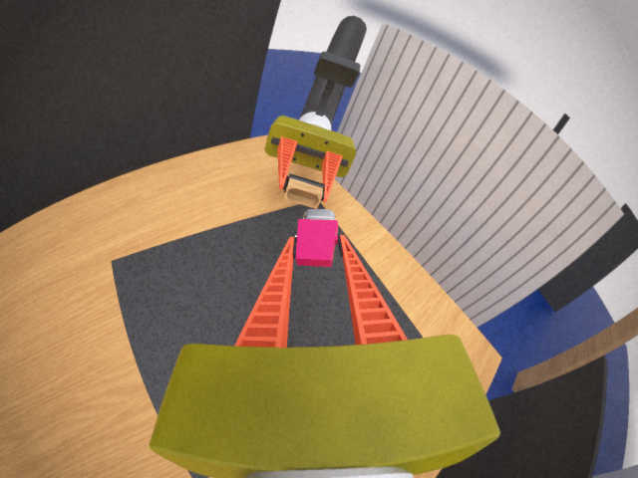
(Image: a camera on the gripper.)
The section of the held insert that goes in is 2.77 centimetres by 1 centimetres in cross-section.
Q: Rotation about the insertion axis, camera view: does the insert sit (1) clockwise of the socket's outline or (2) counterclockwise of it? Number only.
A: 2
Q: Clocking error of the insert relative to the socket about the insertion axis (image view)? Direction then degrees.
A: CCW 20.4 deg
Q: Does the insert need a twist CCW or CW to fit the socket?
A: It needs a 20.4° twist CW.
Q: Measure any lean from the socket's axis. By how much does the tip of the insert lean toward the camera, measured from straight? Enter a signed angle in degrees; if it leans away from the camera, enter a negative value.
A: 11.8°
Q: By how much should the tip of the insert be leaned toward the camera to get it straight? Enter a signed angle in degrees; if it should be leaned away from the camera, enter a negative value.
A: -11.8°
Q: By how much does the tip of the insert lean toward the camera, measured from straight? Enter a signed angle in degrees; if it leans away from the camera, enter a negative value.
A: 11.8°
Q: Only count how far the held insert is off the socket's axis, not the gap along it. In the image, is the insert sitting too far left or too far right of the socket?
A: Right
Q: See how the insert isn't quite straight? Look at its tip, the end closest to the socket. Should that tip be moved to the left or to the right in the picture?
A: Left
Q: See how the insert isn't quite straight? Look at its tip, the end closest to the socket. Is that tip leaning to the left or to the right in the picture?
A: Right
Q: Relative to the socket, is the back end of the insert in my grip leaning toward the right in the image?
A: No
